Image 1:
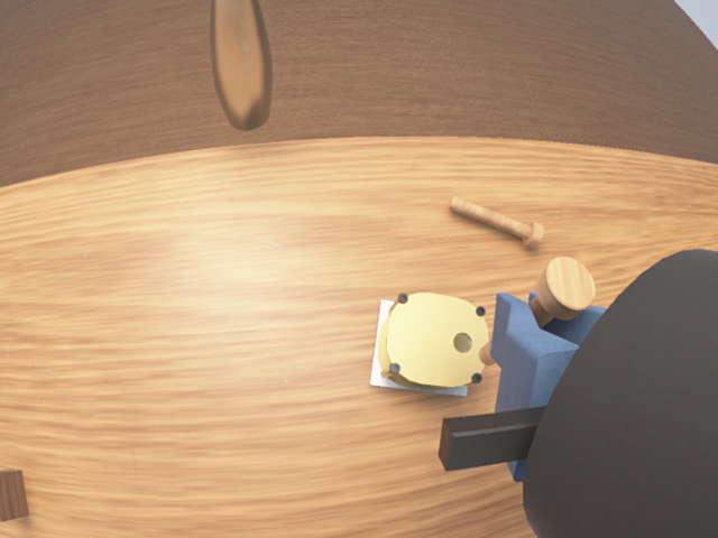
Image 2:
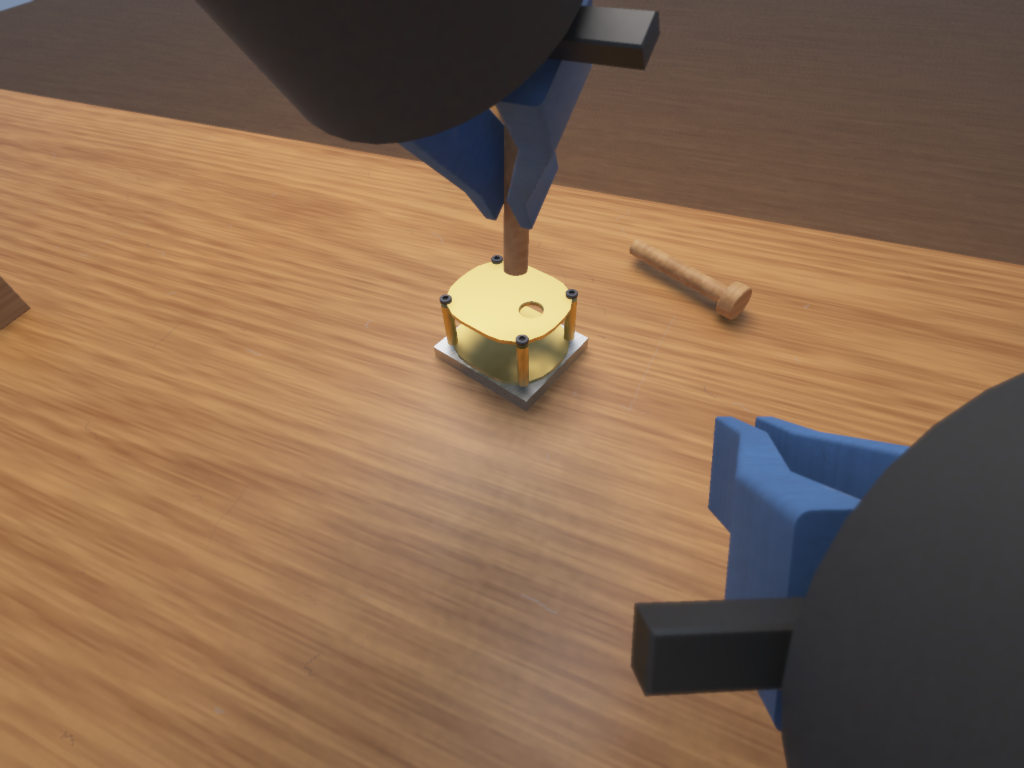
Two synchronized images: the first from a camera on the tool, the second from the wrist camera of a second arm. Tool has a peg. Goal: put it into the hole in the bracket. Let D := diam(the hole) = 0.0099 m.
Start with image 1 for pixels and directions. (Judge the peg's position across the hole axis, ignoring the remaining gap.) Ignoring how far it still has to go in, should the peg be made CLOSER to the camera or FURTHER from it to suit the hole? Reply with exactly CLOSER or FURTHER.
FURTHER
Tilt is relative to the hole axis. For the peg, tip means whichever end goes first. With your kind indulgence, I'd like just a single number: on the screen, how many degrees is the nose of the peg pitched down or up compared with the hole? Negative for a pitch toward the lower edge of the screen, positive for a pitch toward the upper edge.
-9°
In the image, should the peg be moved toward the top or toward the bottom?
Top
